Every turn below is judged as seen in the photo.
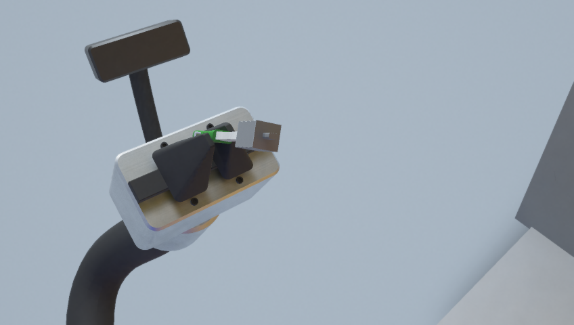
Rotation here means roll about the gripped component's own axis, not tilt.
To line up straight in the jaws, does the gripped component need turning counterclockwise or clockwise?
counterclockwise
